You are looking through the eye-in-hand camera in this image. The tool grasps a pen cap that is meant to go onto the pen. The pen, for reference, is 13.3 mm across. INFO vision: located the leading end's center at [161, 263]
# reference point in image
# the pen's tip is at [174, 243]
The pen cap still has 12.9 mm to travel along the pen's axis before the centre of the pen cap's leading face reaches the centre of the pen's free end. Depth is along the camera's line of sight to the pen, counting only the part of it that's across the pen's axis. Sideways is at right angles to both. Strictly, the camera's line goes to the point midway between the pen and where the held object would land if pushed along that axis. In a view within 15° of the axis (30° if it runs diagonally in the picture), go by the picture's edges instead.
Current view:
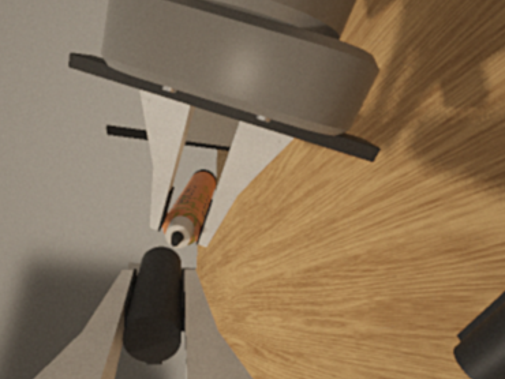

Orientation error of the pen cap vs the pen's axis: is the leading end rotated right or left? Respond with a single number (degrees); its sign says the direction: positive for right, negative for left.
-11
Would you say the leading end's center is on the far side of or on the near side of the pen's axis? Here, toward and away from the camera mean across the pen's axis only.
Far side
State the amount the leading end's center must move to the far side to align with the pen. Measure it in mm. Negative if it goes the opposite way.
-4.1
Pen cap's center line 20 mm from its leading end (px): [157, 295]
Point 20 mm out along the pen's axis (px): [163, 266]
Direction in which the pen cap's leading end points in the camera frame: [-0.03, -0.30, 0.95]
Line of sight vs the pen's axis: 31°
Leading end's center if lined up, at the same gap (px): [167, 257]
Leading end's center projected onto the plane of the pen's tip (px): [168, 249]
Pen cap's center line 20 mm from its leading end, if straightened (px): [146, 293]
